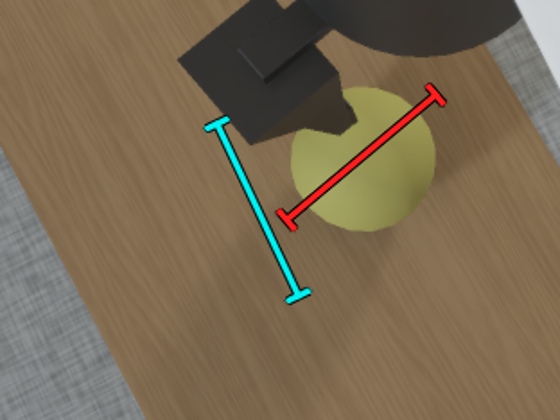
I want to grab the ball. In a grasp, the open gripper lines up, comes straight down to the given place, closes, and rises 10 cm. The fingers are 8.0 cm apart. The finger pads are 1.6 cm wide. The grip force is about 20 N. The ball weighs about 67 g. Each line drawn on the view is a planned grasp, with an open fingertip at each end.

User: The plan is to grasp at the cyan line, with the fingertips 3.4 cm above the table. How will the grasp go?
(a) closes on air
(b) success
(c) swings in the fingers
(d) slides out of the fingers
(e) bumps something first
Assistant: a
